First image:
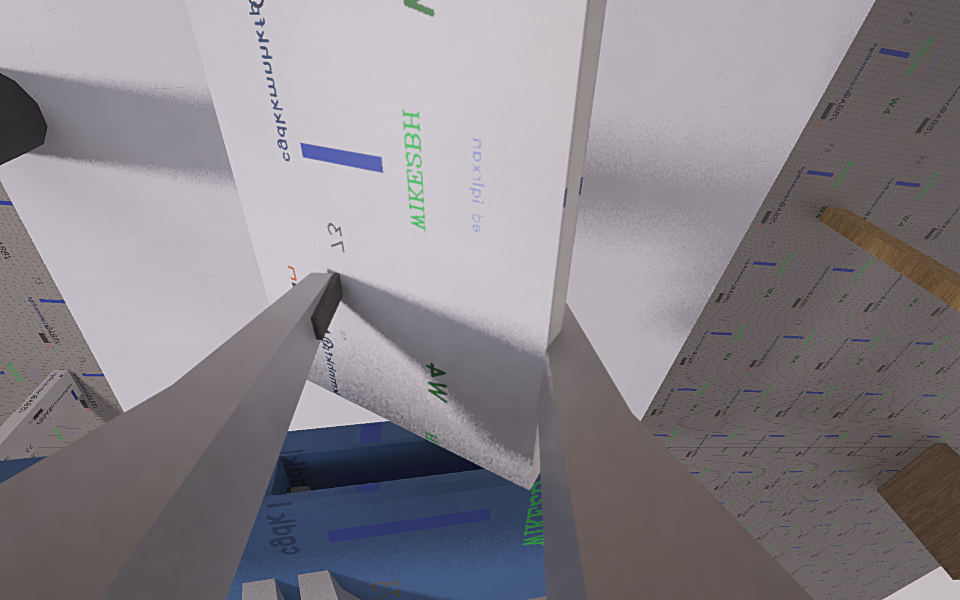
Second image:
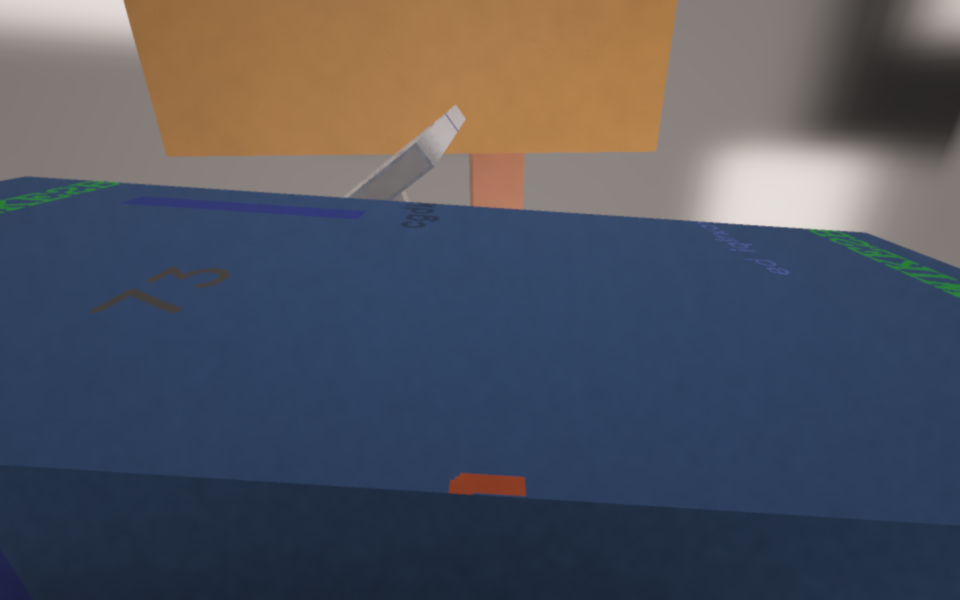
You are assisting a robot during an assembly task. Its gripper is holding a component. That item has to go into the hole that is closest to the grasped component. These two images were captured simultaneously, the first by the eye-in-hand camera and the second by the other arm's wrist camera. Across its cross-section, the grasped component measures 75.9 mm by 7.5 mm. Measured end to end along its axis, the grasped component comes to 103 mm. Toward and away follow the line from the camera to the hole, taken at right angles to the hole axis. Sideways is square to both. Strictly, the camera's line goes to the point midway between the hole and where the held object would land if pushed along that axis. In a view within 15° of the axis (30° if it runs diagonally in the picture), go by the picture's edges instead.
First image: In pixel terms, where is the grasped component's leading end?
(400, 412)

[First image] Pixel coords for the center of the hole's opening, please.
(424, 455)

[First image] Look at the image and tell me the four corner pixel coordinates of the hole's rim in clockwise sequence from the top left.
(279, 454), (554, 424), (566, 457), (269, 494)

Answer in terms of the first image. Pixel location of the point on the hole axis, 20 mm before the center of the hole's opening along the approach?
(422, 407)

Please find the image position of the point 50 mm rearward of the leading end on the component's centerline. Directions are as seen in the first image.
(380, 227)

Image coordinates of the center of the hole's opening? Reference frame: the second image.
(271, 256)

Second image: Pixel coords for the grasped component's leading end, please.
(323, 235)

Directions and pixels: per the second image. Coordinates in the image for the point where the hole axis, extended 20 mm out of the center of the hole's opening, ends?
(304, 232)

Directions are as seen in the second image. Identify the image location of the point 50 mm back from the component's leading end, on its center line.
(370, 189)

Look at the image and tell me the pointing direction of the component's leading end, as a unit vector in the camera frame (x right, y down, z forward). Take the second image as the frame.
[-0.04, 0.49, -0.87]

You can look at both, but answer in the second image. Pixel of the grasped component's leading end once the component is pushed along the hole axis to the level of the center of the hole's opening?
(294, 259)

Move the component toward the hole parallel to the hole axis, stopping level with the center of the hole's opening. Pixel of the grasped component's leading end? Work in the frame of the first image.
(405, 460)

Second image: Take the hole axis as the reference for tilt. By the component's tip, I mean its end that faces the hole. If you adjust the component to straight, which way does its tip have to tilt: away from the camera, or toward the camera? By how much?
Toward the camera, 3 degrees

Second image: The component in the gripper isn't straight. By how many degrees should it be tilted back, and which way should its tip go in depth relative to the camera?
3°, tip toward the camera

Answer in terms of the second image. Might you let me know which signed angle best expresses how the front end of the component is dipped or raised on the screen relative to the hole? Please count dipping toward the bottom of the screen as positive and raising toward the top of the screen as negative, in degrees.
+2°

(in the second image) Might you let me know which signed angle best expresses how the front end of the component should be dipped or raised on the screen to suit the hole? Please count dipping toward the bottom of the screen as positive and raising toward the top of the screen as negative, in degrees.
-2°

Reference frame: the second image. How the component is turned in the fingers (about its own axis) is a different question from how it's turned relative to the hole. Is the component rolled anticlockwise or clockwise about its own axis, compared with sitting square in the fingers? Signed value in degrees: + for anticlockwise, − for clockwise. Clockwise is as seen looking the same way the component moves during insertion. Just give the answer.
-28

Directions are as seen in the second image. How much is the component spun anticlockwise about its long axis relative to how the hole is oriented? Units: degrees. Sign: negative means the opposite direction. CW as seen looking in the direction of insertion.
-40

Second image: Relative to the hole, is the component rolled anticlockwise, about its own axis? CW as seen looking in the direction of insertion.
No

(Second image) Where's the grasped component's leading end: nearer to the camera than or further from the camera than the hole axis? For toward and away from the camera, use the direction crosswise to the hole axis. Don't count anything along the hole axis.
Nearer
